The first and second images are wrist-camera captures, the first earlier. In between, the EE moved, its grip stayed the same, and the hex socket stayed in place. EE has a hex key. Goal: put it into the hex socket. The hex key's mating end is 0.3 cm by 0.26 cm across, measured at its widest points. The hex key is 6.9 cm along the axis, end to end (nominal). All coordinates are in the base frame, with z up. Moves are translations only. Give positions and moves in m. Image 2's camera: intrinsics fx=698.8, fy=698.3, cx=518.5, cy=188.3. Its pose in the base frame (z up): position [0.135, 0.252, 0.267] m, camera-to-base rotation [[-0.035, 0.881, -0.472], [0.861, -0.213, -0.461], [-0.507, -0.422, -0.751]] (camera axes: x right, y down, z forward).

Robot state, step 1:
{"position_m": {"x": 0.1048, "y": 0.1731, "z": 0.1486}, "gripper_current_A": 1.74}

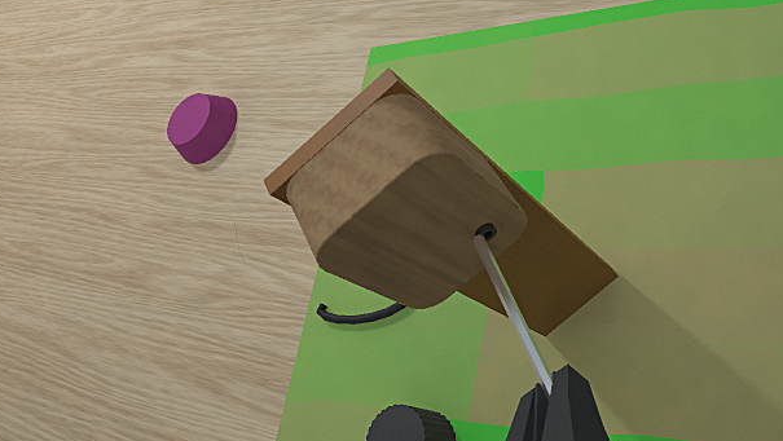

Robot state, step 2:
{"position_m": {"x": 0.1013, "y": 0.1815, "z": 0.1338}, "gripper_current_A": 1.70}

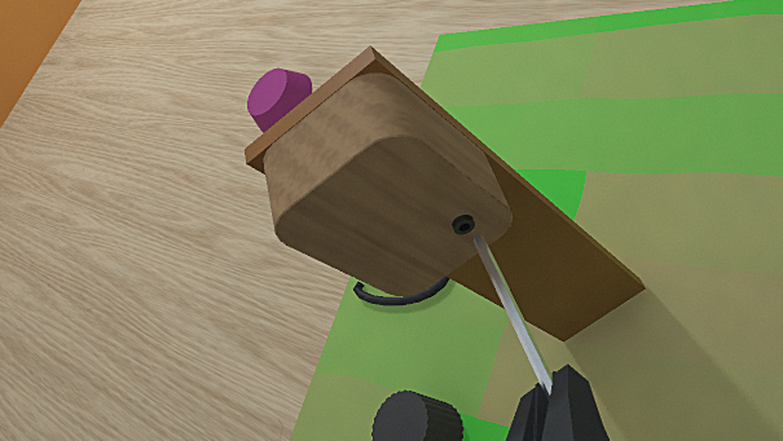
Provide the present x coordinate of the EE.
0.1013
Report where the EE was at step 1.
{"x": 0.1048, "y": 0.1731, "z": 0.1486}
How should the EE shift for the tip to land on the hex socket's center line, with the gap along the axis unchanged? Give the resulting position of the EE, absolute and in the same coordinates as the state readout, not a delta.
{"x": 0.1016, "y": 0.1809, "z": 0.1379}
